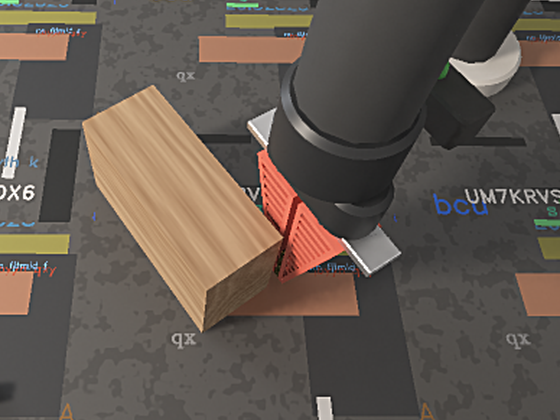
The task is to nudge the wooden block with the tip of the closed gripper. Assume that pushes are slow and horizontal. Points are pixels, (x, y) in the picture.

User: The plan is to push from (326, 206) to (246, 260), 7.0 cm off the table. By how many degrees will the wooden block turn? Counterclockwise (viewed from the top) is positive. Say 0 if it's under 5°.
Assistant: -19

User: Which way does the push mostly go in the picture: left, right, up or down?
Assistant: left
